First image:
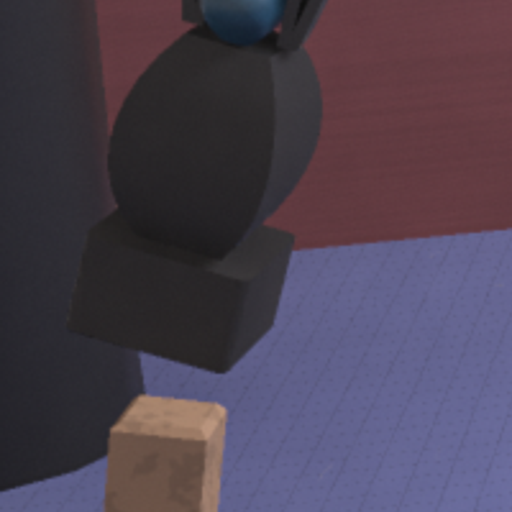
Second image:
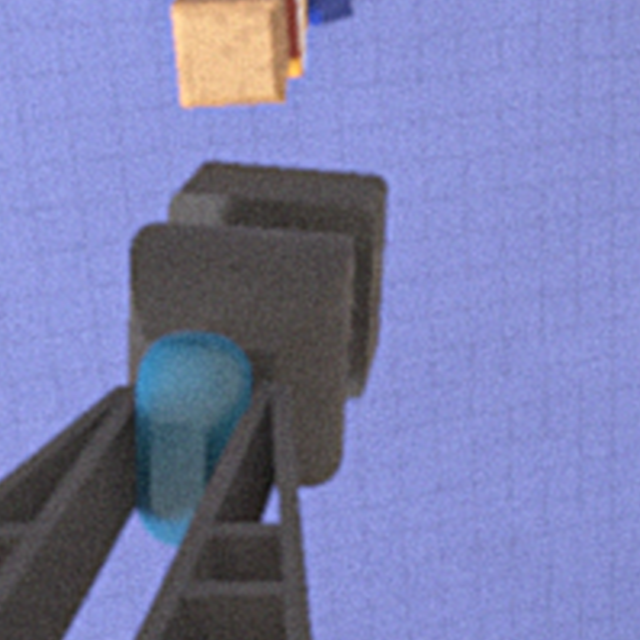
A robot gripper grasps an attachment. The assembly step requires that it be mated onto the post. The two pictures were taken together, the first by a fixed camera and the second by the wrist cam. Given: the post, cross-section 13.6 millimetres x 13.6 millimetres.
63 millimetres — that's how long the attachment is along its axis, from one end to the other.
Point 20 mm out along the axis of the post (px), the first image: [181, 284]
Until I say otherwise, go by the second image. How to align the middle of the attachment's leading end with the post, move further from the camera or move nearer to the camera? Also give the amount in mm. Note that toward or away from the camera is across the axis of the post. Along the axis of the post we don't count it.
Nearer, 24.8 mm
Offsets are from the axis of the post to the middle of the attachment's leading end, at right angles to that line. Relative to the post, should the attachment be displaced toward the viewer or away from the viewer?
Toward the viewer
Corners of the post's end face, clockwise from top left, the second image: [181, 16], [268, 13], [274, 96], [189, 100]
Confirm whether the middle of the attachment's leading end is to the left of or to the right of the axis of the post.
Right
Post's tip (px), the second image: [228, 57]
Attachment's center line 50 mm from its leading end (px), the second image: [207, 415]
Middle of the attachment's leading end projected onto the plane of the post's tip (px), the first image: [169, 349]
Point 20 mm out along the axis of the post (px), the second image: [218, 94]
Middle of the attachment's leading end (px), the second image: [290, 257]
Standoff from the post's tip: 3.8 mm
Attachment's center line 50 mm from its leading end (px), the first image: [243, 31]
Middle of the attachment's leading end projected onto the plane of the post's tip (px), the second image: [291, 247]
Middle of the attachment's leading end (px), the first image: [171, 327]
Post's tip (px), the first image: [170, 411]
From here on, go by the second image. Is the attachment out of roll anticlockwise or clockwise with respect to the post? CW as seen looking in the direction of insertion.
Clockwise
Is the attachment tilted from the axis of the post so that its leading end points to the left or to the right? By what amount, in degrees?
Right, 8 degrees
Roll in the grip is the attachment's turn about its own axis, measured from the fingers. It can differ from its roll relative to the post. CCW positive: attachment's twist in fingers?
-6°
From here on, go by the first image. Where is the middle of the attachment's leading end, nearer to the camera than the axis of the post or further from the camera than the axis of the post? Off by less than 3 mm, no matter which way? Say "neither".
Further
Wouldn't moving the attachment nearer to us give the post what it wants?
Yes
